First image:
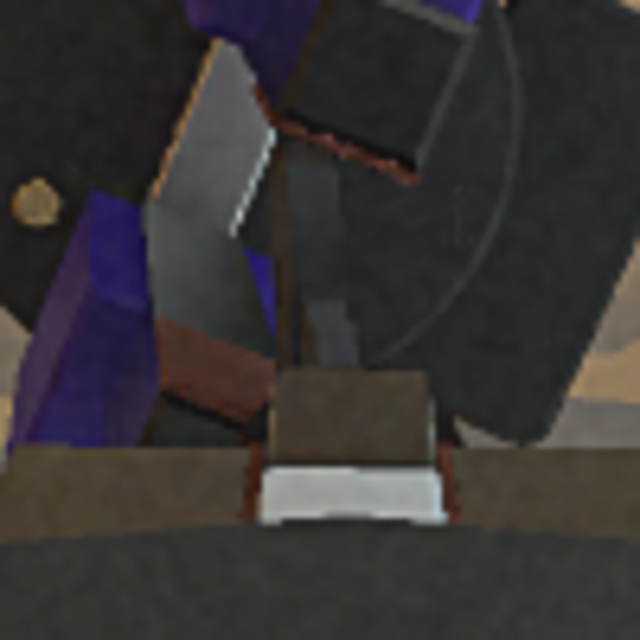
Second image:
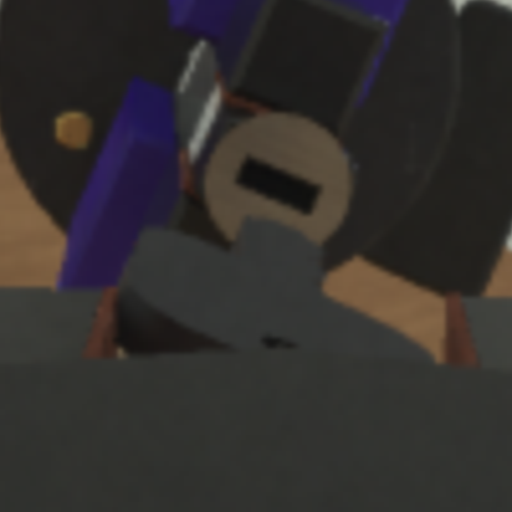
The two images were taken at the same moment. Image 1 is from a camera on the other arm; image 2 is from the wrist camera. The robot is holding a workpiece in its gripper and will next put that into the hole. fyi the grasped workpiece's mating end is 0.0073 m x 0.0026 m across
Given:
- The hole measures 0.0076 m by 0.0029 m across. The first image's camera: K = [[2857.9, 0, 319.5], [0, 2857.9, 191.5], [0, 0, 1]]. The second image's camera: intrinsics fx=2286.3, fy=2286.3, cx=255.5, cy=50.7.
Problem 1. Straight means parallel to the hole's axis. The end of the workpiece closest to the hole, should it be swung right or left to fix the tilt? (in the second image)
It should be swung left.
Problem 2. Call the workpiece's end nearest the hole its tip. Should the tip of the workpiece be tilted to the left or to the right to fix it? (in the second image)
The tip should be tilted to the left.
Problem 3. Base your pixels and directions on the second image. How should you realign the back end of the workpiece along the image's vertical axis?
Tilt it up
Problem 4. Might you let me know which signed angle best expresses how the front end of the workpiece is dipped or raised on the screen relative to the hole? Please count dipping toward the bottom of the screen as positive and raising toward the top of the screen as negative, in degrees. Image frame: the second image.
-4°
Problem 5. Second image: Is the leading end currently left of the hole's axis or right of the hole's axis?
Left
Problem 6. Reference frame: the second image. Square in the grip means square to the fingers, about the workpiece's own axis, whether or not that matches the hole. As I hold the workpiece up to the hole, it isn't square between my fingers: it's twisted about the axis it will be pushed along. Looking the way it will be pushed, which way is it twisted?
Clockwise
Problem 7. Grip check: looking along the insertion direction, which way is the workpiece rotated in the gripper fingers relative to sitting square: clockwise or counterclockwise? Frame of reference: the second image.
Clockwise
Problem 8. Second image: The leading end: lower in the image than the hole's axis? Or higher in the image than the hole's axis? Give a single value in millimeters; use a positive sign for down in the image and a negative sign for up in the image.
0.3
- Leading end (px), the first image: (339, 382)
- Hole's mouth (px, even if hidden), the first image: (350, 484)
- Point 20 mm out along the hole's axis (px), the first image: (351, 397)
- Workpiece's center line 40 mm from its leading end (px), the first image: (297, 275)
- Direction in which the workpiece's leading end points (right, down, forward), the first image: [0.08, 0.14, -0.99]
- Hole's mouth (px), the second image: (278, 185)
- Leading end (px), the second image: (281, 240)
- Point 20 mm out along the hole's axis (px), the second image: (290, 220)
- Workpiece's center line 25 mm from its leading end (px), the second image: (279, 326)
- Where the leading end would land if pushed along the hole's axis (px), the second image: (264, 189)
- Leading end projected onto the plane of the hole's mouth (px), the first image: (336, 501)
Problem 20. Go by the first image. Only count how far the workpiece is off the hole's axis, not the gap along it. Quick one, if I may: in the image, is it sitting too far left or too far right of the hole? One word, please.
left
